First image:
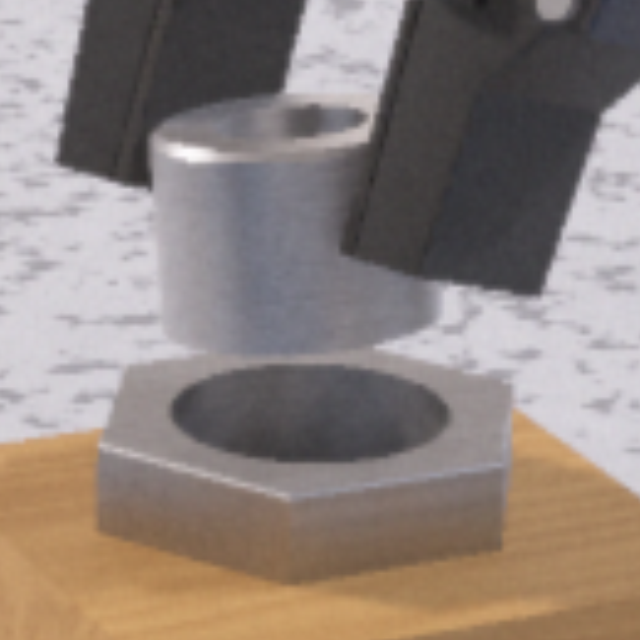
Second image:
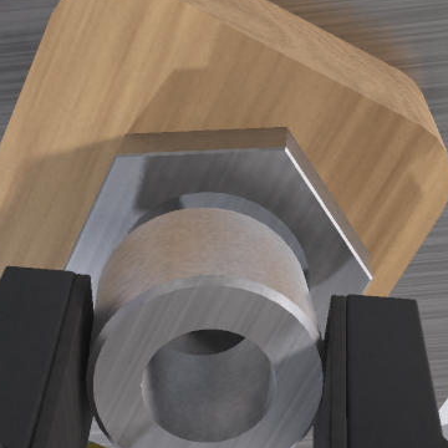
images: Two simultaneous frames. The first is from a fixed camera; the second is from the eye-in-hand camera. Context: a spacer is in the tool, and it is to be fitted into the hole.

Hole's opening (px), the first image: (310, 412)
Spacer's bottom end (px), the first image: (303, 318)
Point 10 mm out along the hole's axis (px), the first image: (313, 326)
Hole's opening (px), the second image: (211, 285)
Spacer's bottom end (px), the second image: (202, 305)
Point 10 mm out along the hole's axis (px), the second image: (206, 314)
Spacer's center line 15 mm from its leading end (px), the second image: (206, 358)
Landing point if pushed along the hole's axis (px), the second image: (208, 271)
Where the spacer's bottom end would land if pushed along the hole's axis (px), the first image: (299, 418)

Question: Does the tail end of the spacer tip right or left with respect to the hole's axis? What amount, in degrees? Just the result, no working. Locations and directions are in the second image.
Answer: 7° right

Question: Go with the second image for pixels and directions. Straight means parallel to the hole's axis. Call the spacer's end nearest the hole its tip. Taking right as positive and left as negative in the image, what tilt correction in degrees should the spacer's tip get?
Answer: 7°

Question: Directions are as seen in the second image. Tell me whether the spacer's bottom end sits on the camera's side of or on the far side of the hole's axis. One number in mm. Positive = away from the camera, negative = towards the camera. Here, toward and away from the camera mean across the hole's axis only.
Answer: -2.3

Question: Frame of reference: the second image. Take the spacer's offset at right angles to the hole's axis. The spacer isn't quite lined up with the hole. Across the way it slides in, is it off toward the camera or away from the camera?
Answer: toward

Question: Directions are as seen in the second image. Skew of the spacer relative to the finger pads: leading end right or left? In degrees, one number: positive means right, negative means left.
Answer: -7

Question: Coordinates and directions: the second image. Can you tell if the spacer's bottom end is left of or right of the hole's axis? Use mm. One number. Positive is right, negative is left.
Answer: -0.8

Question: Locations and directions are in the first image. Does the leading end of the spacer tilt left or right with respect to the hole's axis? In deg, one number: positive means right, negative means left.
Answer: 5

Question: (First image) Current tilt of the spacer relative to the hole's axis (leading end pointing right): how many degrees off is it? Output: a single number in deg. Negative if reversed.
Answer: 5
